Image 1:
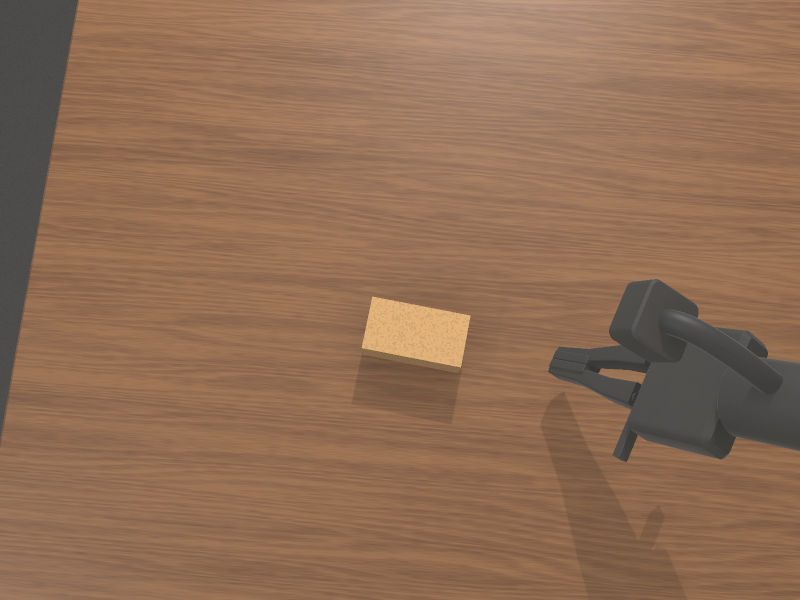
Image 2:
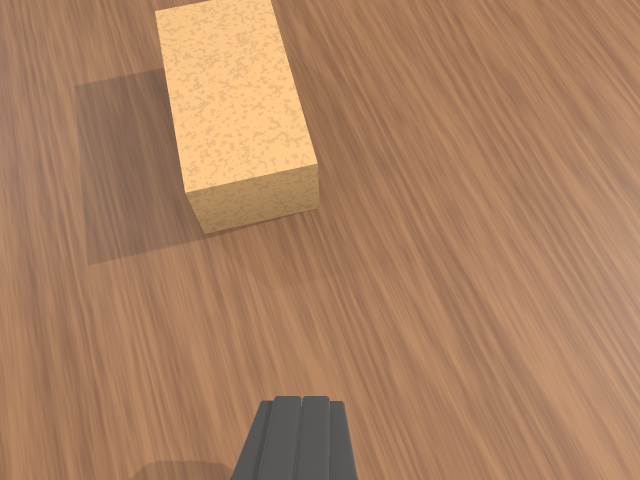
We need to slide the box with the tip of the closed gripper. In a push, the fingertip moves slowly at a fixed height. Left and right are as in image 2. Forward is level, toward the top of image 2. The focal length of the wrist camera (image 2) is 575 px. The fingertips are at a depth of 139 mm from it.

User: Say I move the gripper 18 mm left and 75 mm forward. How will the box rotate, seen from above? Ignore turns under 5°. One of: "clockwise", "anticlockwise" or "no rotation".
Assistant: no rotation
